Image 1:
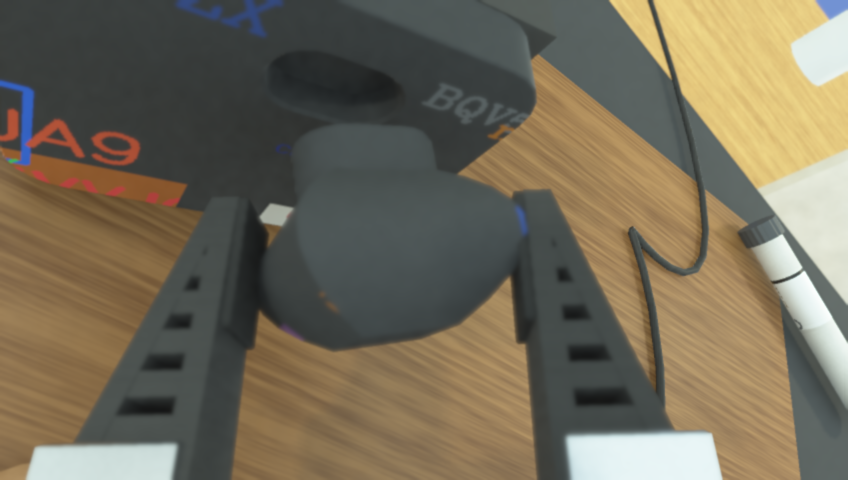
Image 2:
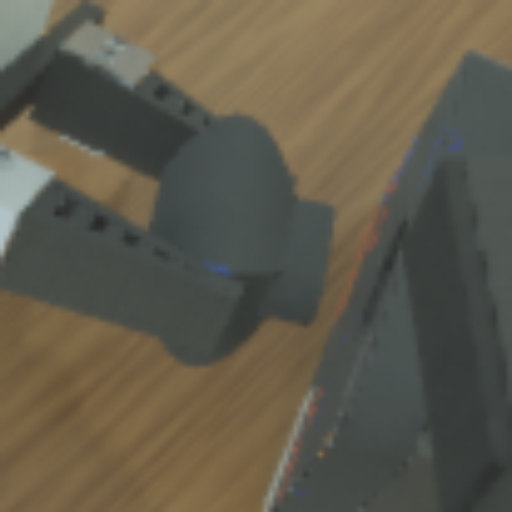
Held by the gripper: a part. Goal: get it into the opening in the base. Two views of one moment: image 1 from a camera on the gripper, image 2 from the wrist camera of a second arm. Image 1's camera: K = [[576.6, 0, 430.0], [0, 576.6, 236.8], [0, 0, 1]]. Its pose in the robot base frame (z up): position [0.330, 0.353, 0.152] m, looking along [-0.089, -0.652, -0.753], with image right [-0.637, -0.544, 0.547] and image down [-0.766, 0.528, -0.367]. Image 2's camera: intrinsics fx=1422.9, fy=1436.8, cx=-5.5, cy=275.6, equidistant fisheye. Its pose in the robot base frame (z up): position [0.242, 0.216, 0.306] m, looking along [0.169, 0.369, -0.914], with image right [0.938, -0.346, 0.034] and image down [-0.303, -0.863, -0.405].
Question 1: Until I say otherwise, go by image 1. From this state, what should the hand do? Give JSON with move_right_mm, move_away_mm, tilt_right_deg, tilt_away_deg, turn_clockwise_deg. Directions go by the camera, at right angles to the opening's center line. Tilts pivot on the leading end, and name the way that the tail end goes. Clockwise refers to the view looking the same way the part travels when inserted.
{"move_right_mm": -4.3, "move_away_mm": 1.0, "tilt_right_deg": -7, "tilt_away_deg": -8, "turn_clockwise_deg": 8}
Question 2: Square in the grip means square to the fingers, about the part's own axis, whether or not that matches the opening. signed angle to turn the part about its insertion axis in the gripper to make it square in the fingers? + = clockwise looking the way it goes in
-27°
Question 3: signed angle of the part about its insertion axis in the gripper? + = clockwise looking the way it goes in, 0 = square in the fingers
+27°
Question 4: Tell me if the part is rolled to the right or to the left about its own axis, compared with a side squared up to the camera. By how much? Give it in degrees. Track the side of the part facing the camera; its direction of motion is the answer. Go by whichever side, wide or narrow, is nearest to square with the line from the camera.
right, 23 degrees
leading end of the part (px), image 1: (362, 145)
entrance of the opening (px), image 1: (335, 92)
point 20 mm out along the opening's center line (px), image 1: (336, 195)
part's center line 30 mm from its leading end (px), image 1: (392, 326)
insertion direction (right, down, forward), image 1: [-0.07, -0.92, 0.39]
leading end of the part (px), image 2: (323, 265)
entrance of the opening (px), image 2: (381, 280)
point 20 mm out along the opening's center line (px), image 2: (281, 237)
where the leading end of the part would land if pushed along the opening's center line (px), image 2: (380, 290)
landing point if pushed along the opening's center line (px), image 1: (360, 89)
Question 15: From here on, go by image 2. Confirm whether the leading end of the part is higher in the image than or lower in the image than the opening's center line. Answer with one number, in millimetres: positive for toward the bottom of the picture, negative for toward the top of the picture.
2
